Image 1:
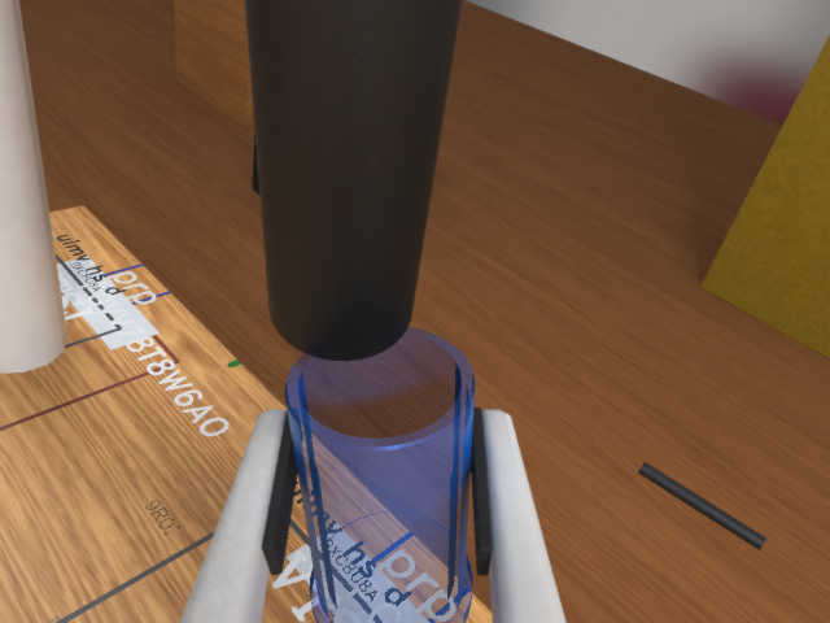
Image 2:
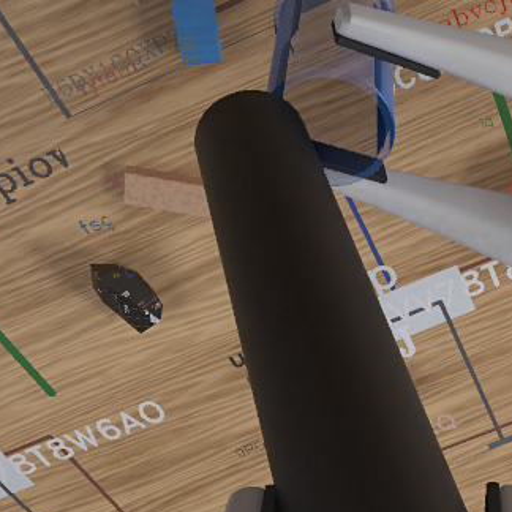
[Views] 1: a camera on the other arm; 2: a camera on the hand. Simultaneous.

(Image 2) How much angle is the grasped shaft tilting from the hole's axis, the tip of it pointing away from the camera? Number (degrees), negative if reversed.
4
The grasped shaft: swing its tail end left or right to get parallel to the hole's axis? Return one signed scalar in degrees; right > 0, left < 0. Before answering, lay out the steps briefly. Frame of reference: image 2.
Tip at [251, 142]
50 mm back along its center line: [296, 279]
If it were straight, that would be at [224, 291]
The difference has a component of 69.9 px right
At about 5.6 px/mm, that's 69.9 / 5.6 = 12.5 mm
Its tail end leans asin(12.5 / 50) = 14° that way, so its tip points left
Answer: -14
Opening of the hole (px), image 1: [380, 378]
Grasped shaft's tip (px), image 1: [341, 304]
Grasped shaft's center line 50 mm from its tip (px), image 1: [353, 24]
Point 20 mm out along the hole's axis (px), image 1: [374, 271]
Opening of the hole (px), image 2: [328, 131]
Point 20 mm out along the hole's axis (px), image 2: [325, 181]
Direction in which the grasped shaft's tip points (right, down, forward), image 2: [-0.31, -0.69, 0.65]
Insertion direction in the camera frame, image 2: [-0.06, -0.73, 0.68]
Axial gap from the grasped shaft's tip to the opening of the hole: 3.9 mm
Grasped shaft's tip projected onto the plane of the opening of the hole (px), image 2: [253, 133]
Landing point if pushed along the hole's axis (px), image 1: [343, 322]
